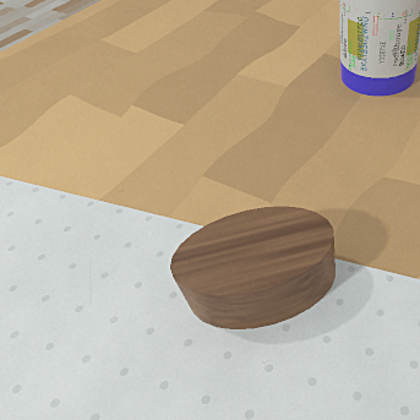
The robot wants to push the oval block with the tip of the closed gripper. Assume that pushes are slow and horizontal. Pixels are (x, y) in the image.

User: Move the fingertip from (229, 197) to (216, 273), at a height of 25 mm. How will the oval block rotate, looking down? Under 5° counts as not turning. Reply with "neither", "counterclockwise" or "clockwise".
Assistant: counterclockwise
